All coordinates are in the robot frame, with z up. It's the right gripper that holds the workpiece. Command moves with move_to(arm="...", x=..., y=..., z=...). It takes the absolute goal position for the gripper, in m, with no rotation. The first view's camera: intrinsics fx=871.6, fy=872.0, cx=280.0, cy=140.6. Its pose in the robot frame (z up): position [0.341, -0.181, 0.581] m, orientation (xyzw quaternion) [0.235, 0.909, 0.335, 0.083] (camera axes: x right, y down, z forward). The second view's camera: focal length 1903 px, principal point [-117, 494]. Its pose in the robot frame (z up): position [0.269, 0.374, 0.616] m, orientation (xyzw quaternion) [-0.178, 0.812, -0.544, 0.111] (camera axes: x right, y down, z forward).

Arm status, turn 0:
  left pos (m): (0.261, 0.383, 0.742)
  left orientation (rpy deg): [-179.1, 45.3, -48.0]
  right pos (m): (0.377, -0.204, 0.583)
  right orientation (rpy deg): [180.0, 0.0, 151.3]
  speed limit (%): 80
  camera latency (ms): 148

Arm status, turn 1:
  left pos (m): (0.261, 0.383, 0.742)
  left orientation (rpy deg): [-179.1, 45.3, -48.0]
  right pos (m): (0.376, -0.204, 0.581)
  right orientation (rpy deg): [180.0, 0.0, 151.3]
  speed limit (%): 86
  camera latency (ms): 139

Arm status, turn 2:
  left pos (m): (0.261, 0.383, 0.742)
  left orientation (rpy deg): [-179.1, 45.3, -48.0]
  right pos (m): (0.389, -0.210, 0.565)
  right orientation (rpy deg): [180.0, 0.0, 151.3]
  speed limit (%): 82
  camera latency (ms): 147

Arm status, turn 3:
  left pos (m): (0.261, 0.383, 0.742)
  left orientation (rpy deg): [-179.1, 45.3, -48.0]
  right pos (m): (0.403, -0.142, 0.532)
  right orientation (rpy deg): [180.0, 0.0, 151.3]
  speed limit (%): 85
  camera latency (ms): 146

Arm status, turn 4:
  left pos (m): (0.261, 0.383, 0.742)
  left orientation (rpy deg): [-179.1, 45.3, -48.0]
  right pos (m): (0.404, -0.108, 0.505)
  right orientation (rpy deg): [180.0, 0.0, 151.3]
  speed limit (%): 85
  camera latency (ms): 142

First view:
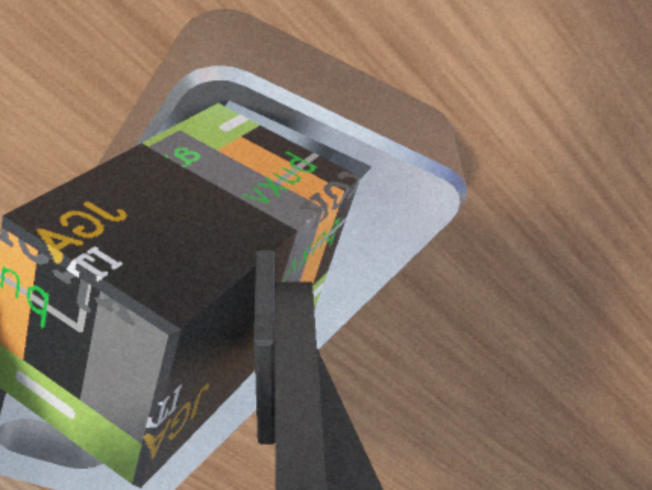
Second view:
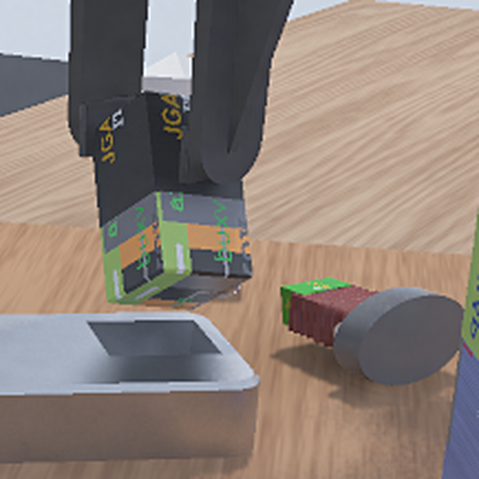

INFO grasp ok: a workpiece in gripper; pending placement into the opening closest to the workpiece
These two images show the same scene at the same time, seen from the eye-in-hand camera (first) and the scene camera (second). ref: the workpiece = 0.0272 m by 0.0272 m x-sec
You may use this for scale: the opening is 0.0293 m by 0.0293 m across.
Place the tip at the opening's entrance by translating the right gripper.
move_to(arm="right", x=0.409, y=-0.103, z=0.493)
